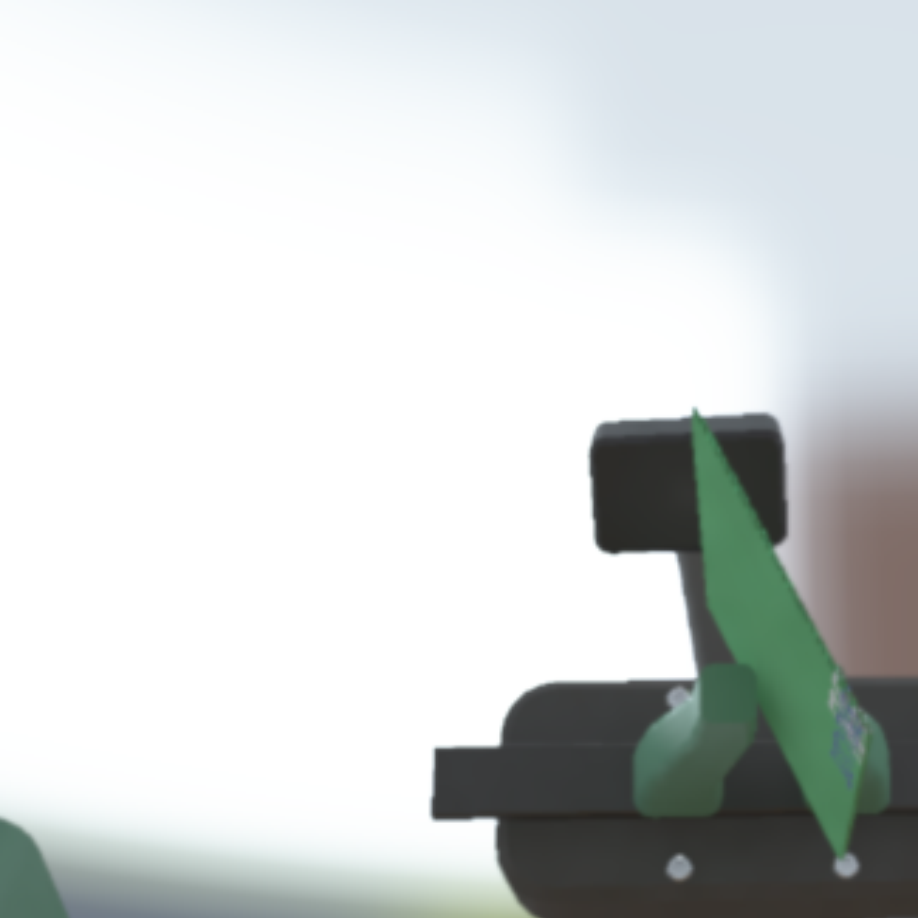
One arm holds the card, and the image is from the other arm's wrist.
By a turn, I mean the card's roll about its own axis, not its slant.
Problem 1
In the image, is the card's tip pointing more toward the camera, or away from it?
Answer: toward
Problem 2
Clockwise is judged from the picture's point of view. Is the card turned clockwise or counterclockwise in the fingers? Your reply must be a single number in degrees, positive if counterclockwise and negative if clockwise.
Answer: 25.6
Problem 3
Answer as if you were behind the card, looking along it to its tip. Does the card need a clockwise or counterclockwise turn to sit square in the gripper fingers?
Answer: counterclockwise
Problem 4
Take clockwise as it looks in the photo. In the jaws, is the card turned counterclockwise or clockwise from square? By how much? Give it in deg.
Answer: 25.6° counterclockwise
